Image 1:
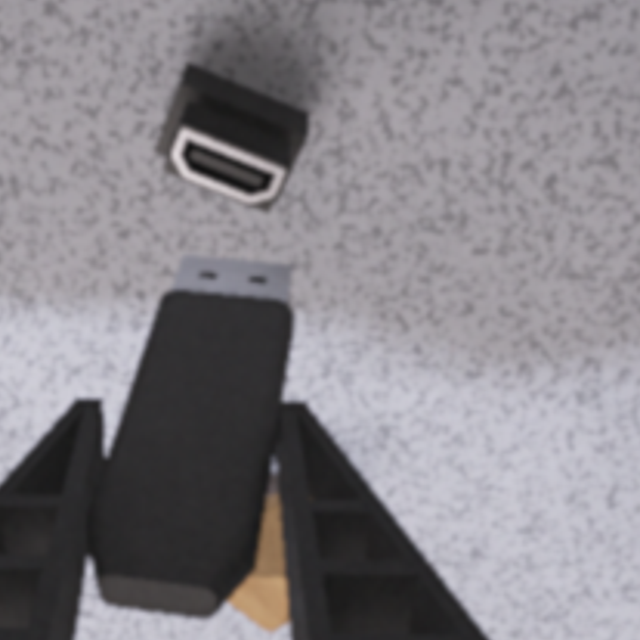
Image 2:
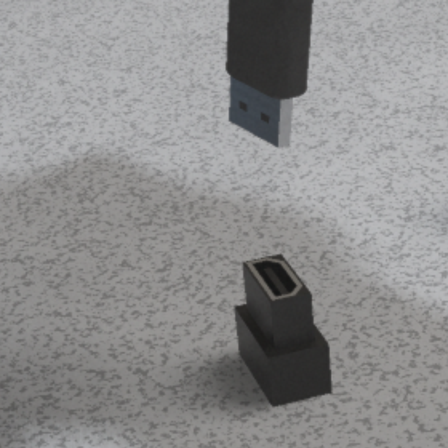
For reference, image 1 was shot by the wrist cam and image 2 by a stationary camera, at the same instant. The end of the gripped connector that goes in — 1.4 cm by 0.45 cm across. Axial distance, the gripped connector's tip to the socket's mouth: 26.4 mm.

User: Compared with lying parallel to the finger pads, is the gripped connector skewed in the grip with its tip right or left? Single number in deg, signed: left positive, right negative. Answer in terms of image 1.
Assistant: -9
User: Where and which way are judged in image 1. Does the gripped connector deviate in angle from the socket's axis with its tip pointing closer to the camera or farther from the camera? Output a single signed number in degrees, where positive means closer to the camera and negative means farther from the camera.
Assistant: 7
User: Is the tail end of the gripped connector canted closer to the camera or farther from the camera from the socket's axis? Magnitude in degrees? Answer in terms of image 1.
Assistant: farther, 7 degrees
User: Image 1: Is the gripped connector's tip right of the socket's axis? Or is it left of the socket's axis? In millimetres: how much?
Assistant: right, 3.7 mm
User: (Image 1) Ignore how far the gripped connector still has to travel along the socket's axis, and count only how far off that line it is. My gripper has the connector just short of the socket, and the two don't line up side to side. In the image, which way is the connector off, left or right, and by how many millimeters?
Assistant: Right, 3.7 mm
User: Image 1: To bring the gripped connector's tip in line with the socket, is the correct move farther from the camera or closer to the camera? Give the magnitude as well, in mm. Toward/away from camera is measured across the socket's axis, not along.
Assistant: closer, 2.1 mm
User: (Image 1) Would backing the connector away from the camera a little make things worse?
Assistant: Yes
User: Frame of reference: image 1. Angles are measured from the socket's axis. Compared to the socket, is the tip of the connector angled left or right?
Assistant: Right.
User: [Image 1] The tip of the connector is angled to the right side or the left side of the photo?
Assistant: It is angled to the right side.
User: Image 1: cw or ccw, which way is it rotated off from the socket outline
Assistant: ccw
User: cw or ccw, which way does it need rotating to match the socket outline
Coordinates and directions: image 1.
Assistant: cw
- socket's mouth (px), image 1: (225, 170)
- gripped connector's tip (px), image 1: (237, 272)
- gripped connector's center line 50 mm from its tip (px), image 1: (158, 591)
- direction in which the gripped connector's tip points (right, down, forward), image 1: [0.17, -0.66, 0.73]
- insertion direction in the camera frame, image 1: [0.08, -0.58, 0.81]
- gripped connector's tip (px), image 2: (262, 132)
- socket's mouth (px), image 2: (275, 277)
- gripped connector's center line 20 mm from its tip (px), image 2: (269, 20)
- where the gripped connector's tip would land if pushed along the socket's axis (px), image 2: (275, 266)
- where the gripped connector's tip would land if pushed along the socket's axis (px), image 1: (248, 187)
